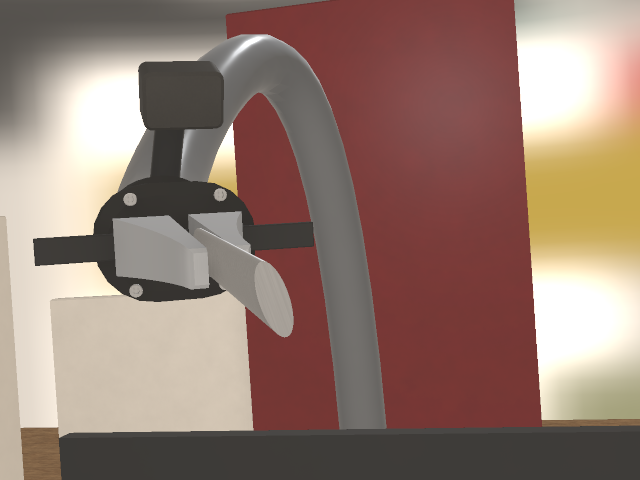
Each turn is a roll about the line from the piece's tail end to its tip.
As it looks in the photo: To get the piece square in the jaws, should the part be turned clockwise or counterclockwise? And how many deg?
Clockwise, 17°

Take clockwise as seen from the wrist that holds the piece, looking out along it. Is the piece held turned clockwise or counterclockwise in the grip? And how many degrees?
Clockwise, 17°
